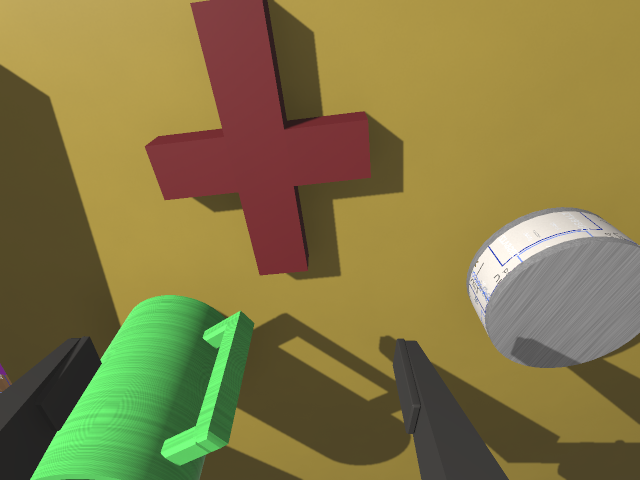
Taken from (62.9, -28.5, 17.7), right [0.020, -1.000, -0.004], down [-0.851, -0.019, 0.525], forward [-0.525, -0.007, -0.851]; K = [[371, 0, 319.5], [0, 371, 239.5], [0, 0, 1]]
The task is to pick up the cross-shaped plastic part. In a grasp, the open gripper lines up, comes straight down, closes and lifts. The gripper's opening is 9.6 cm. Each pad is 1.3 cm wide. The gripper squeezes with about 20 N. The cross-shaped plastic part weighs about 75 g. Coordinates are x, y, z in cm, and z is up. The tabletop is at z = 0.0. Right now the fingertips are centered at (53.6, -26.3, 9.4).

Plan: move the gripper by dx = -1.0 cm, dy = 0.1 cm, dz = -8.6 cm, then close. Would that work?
Yes.

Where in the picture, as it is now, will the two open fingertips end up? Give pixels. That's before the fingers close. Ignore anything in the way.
(183, 237) and (363, 238)

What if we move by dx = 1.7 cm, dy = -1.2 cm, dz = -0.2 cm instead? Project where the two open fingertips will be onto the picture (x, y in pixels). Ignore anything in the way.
(124, 304) and (440, 307)

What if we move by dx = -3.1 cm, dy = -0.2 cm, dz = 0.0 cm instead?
(127, 407) and (390, 409)

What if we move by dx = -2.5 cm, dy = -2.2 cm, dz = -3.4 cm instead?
(205, 329) and (425, 331)

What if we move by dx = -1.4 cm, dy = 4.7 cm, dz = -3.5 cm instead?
(37, 305) and (264, 307)

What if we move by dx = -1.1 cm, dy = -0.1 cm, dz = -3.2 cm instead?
(147, 307) and (381, 309)

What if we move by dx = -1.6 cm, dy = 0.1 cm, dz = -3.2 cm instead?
(146, 317) and (375, 319)

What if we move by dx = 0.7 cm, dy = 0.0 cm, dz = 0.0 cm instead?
(89, 332) and (397, 335)
